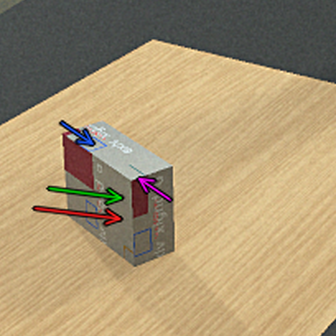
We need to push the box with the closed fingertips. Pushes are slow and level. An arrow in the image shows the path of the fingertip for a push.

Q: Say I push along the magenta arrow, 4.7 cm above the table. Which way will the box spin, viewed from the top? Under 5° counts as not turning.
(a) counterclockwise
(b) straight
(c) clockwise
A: b
